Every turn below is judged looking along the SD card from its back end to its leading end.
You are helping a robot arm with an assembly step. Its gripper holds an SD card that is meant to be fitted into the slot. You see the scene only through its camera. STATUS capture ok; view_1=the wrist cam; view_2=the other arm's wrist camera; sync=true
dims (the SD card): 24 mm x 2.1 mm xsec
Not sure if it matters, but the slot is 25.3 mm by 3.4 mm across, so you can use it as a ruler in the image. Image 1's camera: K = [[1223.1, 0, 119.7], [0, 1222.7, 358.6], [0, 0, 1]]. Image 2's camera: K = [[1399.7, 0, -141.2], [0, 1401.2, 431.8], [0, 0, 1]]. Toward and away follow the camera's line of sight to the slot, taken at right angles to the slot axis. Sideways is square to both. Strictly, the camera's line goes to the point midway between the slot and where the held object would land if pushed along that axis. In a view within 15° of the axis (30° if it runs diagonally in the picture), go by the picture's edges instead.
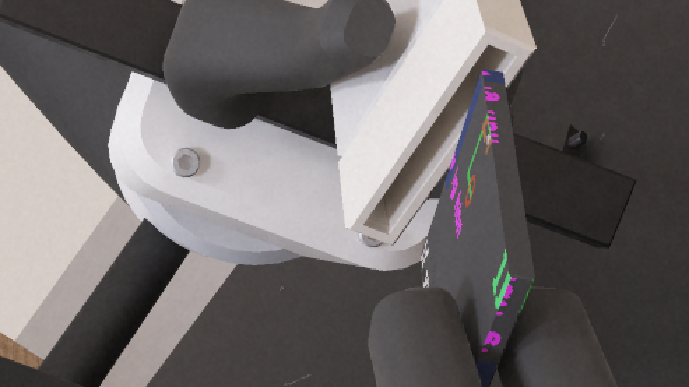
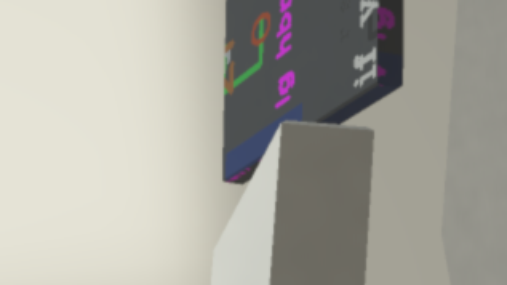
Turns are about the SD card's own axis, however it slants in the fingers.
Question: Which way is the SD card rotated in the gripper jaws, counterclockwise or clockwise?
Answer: clockwise
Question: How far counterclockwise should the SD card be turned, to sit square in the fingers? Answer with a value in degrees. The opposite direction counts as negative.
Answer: +5
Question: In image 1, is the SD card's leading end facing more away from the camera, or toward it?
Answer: away
